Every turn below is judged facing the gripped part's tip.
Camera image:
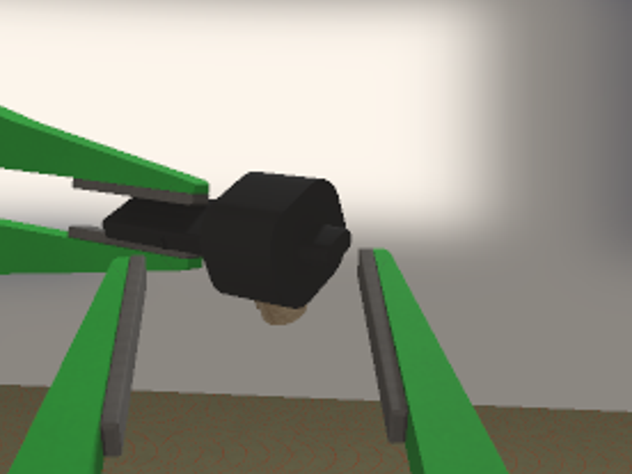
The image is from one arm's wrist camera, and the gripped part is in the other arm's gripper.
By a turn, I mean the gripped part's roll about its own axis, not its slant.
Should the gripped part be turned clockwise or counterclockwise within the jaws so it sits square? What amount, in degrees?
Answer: clockwise, 31°

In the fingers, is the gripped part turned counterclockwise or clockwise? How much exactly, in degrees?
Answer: counterclockwise, 31°
